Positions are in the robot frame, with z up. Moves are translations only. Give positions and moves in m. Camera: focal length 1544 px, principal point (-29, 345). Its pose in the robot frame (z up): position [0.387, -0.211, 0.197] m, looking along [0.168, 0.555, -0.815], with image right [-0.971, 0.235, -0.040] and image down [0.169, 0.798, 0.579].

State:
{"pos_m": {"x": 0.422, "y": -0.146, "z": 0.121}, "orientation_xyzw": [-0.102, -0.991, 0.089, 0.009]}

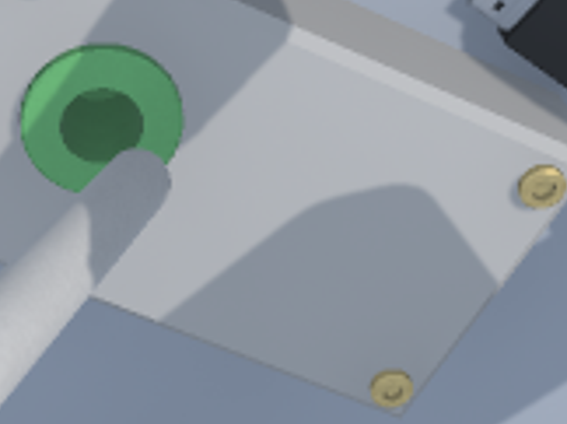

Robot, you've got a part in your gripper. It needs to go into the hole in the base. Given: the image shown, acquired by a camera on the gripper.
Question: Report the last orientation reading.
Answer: [-0.102, -0.991, 0.089, 0.009]
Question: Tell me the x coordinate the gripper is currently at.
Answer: 0.422
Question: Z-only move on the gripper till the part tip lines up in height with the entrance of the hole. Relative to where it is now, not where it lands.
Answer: {"x": 0.000, "y": 0.000, "z": -0.005}
